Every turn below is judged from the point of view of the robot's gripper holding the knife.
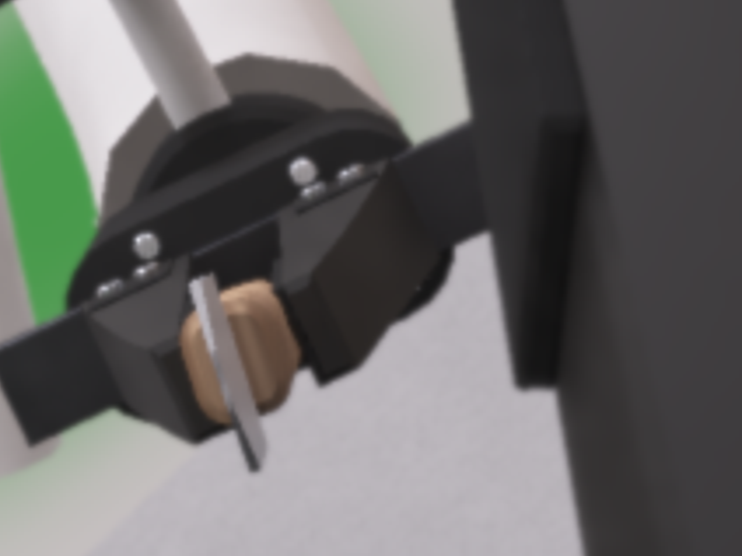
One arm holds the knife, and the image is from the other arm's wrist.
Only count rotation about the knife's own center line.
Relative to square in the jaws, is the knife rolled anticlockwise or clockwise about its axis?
Anticlockwise
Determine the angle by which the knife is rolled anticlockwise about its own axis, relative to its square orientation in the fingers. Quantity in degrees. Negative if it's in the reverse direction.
8
